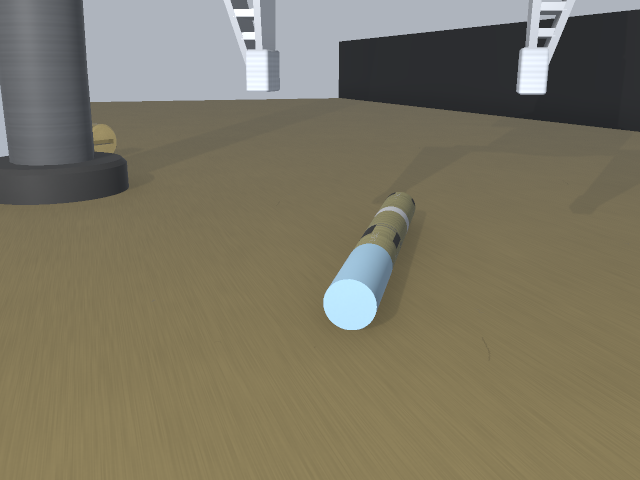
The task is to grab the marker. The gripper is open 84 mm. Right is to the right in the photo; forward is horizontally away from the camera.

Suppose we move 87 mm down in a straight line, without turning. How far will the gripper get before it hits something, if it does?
About 69 mm
